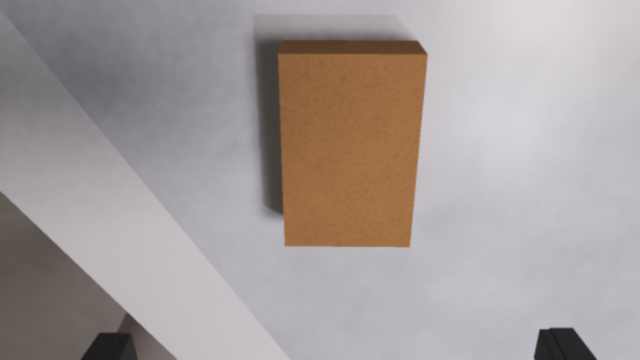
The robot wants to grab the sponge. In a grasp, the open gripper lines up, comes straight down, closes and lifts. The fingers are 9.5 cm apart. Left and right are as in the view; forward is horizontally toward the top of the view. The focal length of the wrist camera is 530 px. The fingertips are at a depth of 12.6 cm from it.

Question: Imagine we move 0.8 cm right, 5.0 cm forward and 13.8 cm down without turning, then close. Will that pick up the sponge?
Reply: No

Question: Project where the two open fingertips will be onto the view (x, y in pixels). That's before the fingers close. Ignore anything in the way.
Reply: (239, 24) and (462, 19)
